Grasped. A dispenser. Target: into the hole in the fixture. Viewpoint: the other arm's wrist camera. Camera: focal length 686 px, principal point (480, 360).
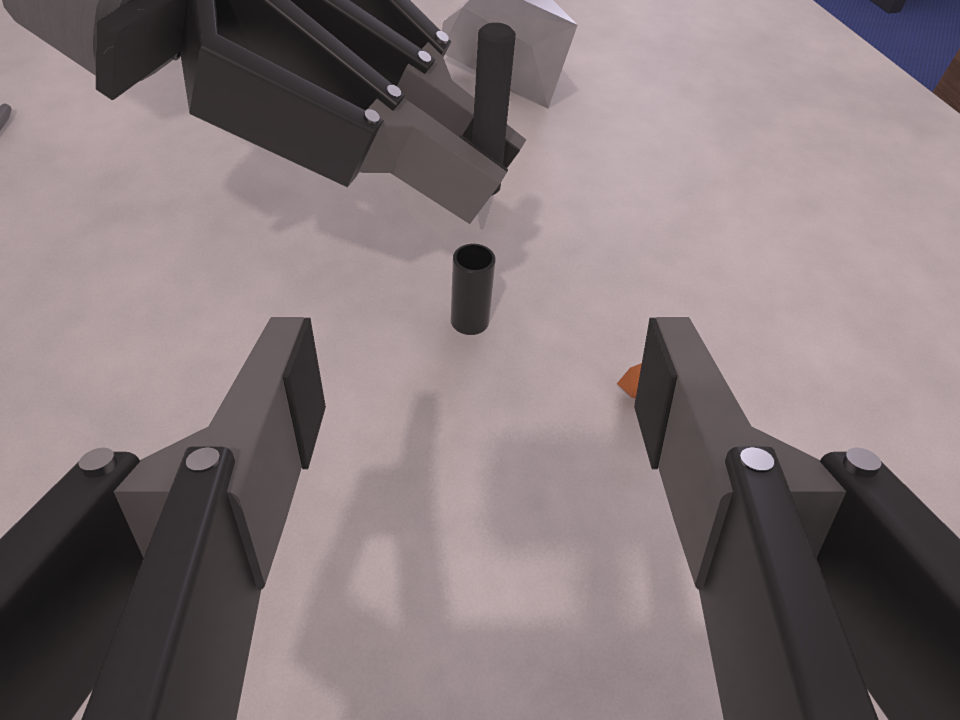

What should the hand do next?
It's lined up and straight, so push it straight in.

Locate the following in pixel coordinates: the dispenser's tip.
(481, 227)

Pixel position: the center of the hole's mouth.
(474, 257)

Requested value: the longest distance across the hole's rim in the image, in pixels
36 px

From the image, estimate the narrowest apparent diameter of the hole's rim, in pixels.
25 px

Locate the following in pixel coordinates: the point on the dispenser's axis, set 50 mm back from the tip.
(491, 104)

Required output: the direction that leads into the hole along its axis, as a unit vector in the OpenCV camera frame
[-0.06, 0.62, 0.78]

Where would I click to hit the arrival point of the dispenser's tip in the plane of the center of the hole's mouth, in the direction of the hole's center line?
(479, 256)

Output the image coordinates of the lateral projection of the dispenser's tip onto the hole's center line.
(476, 229)

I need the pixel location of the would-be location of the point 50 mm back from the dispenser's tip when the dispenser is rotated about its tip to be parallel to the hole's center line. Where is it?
(491, 104)
